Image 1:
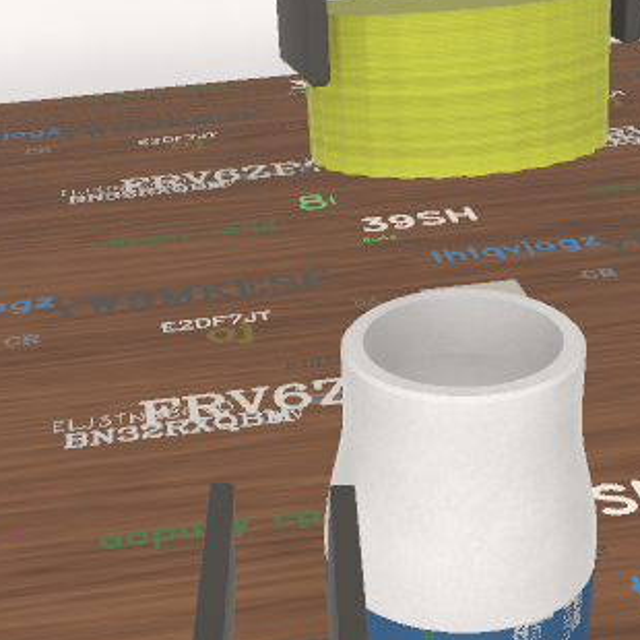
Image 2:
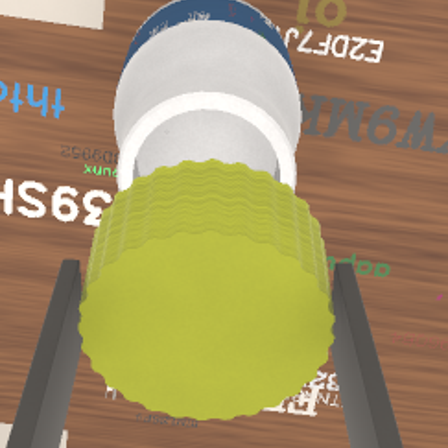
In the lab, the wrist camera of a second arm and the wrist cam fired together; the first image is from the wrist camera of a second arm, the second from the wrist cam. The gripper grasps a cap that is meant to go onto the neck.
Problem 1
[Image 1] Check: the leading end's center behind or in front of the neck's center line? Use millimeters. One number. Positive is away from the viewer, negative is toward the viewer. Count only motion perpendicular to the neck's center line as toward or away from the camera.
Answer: 1.7
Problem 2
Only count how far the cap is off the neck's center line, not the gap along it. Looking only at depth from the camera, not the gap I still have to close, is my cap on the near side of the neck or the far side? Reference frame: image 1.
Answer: It's on the far side.
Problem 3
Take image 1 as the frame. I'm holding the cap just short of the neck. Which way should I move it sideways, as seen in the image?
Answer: Right.
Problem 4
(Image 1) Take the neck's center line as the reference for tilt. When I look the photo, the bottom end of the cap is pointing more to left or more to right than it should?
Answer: right
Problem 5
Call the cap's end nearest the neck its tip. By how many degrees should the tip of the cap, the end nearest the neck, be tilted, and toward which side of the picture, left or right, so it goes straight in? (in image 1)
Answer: 2° to the left
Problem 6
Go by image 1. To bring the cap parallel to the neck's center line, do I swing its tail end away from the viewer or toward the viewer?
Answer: toward
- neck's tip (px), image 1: [462, 338]
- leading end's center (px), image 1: [457, 146]
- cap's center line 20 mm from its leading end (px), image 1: [453, 24]
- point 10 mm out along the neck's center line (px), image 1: [463, 289]
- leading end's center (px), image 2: [208, 257]
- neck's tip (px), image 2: [206, 179]
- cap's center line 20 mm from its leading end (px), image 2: [206, 319]
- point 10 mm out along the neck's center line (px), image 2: [206, 196]
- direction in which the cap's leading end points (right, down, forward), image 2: [0.02, -0.61, 0.79]
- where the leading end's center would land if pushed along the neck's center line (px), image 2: [209, 187]
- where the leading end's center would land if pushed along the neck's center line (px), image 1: [454, 334]
